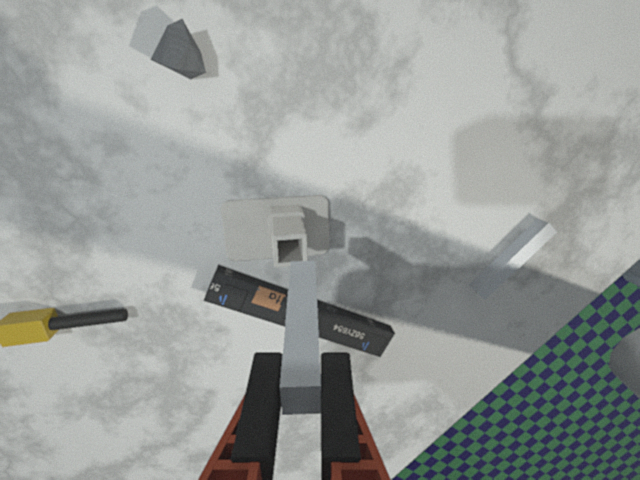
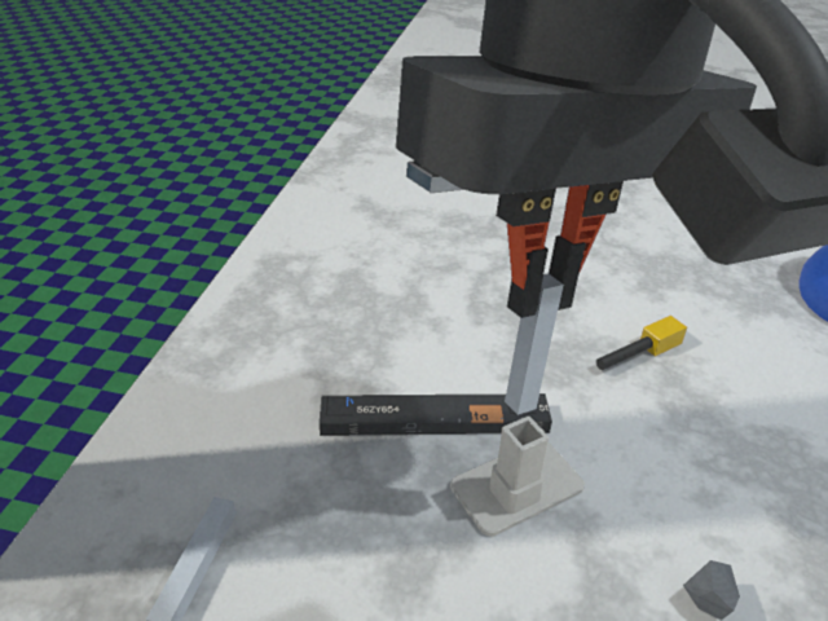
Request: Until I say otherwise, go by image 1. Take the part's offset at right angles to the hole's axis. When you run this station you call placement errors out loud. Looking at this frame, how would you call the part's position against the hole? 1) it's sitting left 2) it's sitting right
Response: 2
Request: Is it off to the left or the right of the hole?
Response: right
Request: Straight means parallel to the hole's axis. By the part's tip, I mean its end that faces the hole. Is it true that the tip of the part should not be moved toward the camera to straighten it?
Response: Yes
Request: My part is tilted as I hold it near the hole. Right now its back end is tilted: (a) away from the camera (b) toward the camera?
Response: a
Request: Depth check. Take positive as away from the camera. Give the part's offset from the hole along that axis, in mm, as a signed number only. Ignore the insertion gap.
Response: +3
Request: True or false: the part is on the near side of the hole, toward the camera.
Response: False
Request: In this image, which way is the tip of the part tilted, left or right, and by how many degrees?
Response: Right, 7 degrees
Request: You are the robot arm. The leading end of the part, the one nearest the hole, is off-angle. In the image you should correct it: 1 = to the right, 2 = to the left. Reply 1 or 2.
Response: 2
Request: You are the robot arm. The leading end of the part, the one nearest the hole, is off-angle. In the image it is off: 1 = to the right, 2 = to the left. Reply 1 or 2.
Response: 1
